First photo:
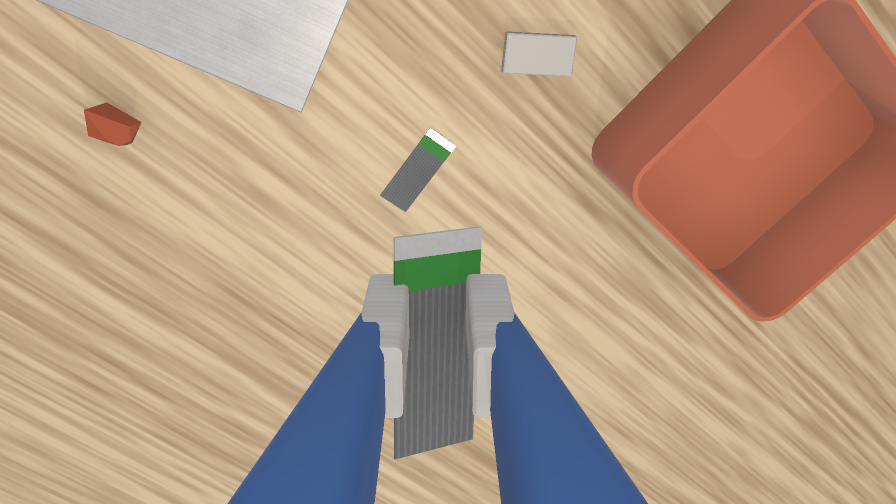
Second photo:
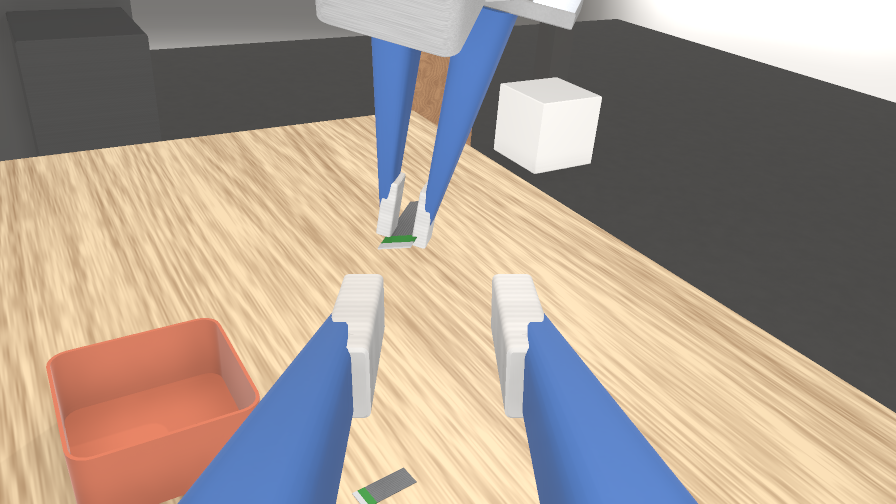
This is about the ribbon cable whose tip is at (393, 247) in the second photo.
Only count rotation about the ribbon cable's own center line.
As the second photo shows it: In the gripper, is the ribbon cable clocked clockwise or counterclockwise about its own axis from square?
Counterclockwise
